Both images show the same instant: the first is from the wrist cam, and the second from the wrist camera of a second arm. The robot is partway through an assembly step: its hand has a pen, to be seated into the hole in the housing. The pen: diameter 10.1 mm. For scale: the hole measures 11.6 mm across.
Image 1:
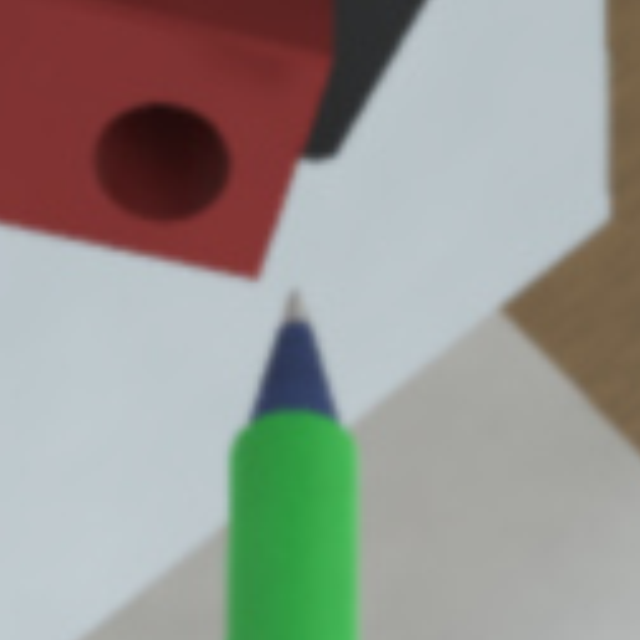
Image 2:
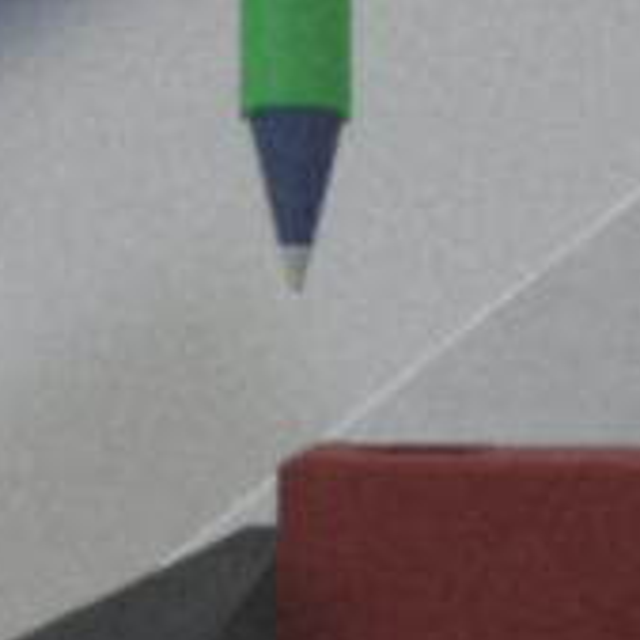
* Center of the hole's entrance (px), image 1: [162, 164]

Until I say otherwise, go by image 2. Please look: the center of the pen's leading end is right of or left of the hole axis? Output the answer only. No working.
Left

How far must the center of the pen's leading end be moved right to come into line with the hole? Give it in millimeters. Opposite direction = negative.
11.3

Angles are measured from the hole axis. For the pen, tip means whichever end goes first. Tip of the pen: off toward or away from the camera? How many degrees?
Toward, 5°

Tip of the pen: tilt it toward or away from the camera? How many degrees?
Away, 5°
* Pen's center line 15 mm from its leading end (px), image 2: [296, 124]
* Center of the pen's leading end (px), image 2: [296, 291]

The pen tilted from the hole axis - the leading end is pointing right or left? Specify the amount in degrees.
0°
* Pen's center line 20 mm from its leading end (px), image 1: [292, 501]
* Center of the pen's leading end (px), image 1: [295, 294]
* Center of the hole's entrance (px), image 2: [420, 449]
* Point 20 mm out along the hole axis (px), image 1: [154, 341]
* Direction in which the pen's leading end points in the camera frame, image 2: [0.00, 1.00, -0.04]
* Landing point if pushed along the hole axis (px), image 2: [295, 450]
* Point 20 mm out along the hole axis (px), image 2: [422, 228]
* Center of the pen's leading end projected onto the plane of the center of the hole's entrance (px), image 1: [296, 170]

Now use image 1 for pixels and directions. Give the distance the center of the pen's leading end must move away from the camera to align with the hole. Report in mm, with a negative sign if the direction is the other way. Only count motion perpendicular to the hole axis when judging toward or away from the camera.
-0.3

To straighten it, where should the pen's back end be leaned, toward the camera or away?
It should be leaned toward the camera.

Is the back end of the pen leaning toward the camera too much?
No
